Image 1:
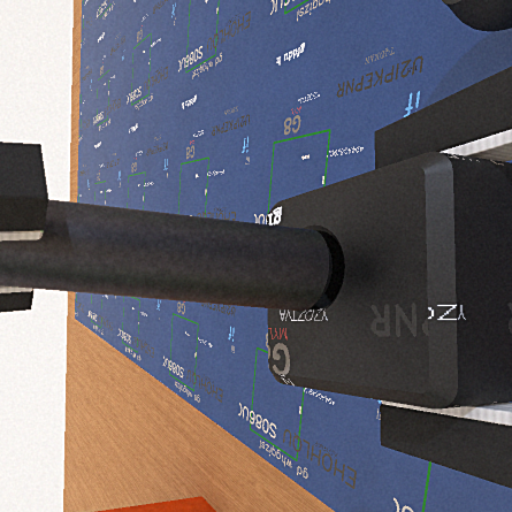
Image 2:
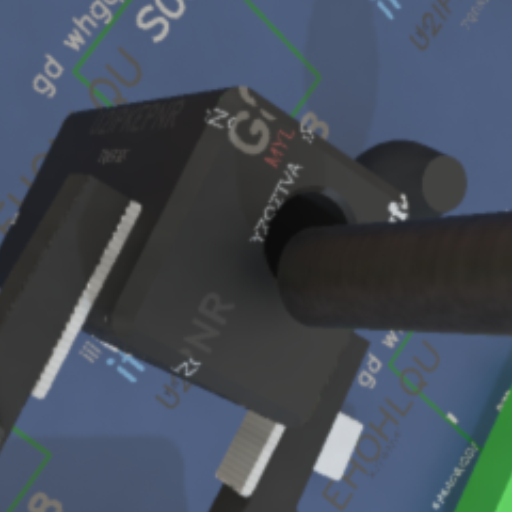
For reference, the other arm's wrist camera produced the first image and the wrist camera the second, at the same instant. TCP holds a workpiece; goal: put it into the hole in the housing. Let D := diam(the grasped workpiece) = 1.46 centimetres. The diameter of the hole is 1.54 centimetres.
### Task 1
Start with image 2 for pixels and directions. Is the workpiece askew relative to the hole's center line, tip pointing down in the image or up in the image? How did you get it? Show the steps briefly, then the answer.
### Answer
Tip at (307, 277)
30 mm back along its center line: (482, 274)
If it were straight, that would be at (452, 305)
The difference has a component of 35.1 px up in the image
At about 8.47 px/mm, that's 35.1 / 8.47 = 4.1 mm
Its tail end leans asin(4.1 / 30) = 8° that way, so its tip points down in the image
Final answer: Down

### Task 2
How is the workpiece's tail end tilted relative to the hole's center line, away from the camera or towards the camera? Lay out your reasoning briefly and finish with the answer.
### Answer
If it were straight, the workpiece would be seen about 34° from end-on
It's seen about 43° from end-on
Its tail end leans 43 - 34 = 9° away from the camera, so its tip points towards the camera
Final answer: Away

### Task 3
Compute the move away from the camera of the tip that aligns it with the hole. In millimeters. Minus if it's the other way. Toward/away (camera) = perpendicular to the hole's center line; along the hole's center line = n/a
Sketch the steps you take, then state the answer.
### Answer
Image 2: tip at (307, 277), hole at (311, 243)
Image 1: tip at (313, 271), hole at (309, 270)
Let g be the gap along the axis, d the offset away from image 2's camera, and s the offset downward in image 2
s ≈ 5.2 mm
In image 2 it looks 0.1 mm out along the axis: 0.56 g + 0.83 d - 0.03 s = 0.1
In image 1 it looks 0.2 mm across the axis (down is positive): -0.9 d - 0.44 s = 0.2
Solving: g = 4.6 mm, d = -2.8 mm
Final answer: 2.8
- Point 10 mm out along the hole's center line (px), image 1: (266, 269)
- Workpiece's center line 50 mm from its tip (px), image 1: (33, 243)
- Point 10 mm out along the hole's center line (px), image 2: (352, 248)
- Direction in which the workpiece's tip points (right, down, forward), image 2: [-0.49, -0.03, 0.87]
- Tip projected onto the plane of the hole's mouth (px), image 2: (290, 274)
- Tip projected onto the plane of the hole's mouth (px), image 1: (332, 272)

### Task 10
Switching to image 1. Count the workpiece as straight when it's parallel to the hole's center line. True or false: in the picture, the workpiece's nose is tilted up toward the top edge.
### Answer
False
